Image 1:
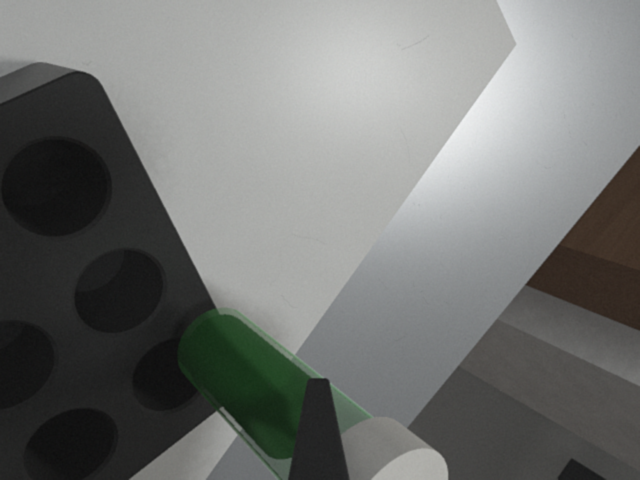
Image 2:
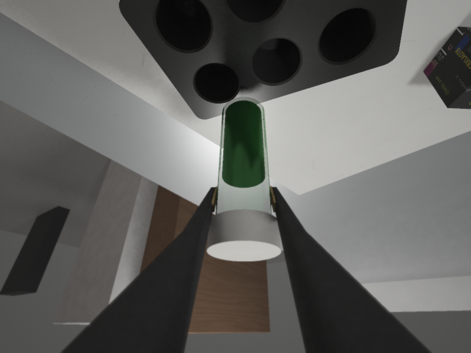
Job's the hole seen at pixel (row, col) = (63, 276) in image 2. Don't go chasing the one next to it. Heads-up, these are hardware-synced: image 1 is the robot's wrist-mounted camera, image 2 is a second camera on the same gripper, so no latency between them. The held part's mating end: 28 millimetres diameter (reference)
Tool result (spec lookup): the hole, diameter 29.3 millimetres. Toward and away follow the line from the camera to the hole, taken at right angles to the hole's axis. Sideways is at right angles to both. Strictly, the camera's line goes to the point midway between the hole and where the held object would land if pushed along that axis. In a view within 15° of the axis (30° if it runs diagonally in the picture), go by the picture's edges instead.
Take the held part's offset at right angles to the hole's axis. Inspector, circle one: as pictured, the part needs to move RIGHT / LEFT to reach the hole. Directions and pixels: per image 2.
Right
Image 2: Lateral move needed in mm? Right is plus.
22.6 mm
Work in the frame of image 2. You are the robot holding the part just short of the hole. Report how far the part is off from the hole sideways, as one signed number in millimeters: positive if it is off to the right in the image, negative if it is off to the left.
-22.6 mm
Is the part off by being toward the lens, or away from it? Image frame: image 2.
Away from the lens, 22.0 mm.
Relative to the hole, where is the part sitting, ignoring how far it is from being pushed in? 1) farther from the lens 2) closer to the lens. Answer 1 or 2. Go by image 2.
1
